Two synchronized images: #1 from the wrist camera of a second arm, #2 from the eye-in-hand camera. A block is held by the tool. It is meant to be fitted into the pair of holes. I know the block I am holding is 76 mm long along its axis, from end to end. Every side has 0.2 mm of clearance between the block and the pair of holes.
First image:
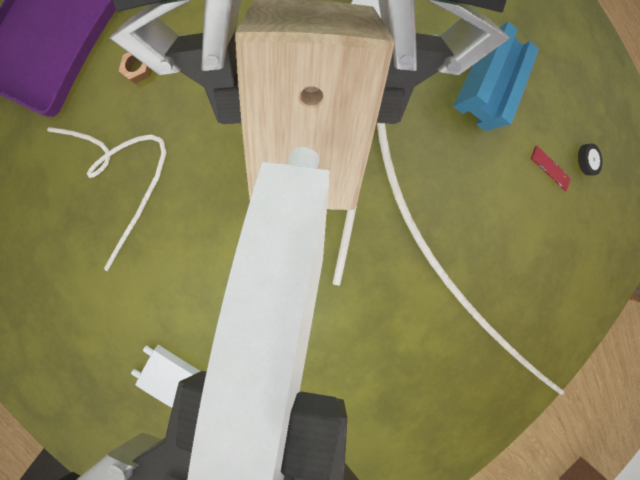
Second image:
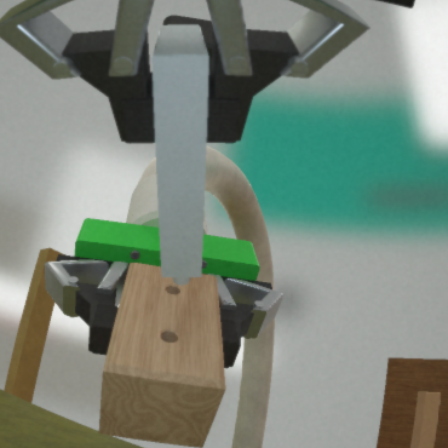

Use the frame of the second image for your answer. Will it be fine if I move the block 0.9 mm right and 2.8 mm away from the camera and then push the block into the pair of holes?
Not yet. That move goes the wrong way. Swing the block's tail end 9 degrees right and 13 degrees away from the camera, pivoting on its tip. Turn it 3 degrees clockwise, as seen from its tail end. Move the block 0.9 mm right and 2.8 mm toward the camera. Then slide it straight in.
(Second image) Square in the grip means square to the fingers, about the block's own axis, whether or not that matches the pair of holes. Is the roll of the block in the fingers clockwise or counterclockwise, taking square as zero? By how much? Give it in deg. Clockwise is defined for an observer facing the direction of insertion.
0 degrees
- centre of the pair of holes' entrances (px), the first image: (308, 138)
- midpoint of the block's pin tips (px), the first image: (306, 191)
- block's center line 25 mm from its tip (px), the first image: (286, 287)
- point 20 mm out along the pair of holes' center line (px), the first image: (308, 184)
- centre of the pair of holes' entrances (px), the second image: (171, 310)
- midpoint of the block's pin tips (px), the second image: (181, 251)
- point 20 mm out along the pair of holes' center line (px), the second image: (180, 267)
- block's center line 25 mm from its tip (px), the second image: (181, 192)
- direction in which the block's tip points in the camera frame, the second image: [0.00, 0.71, 0.71]
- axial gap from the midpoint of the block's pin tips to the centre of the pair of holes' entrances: 25.3 mm
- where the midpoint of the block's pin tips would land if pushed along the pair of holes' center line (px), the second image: (169, 306)
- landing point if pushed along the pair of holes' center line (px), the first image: (306, 131)
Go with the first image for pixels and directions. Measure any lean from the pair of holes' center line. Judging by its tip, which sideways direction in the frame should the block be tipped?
Left
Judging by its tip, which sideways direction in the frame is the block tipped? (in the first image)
Right
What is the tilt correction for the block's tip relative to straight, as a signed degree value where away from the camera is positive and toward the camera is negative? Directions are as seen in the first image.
+12°
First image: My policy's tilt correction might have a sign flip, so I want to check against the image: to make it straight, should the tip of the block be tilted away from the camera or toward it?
The tip should be tilted away from the camera.
